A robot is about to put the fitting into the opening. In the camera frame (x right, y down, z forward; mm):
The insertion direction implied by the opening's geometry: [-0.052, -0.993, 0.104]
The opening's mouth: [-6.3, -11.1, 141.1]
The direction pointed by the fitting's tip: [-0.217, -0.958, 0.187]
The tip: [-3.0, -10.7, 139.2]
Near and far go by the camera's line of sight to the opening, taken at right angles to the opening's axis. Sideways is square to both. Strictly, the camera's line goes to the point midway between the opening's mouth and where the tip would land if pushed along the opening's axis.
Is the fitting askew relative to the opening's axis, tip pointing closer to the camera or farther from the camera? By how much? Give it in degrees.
5.2° farther
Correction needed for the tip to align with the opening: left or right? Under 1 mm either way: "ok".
left
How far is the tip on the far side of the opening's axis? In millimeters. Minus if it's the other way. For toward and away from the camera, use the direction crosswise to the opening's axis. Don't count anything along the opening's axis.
-2
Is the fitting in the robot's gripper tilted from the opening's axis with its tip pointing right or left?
left
